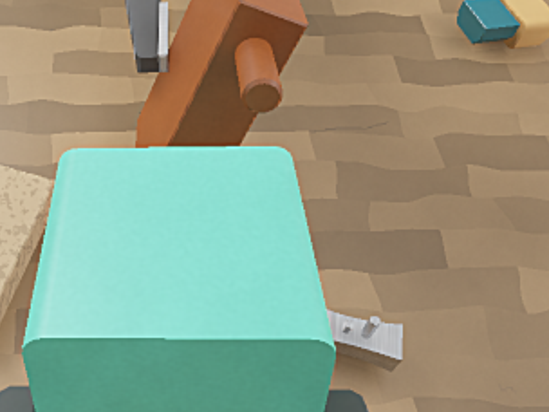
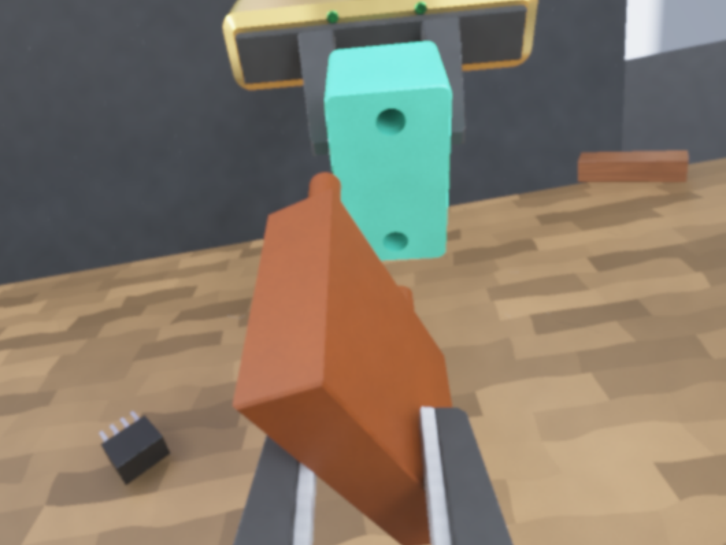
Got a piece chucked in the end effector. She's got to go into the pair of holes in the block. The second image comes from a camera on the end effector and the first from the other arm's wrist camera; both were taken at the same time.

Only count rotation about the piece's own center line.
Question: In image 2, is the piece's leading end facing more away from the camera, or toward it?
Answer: Away

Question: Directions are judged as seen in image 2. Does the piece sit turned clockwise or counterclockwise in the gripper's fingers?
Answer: Counterclockwise

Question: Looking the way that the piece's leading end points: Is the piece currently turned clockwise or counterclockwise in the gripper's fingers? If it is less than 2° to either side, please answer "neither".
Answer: Counterclockwise

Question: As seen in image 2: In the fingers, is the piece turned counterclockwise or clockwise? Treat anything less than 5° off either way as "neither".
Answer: Counterclockwise
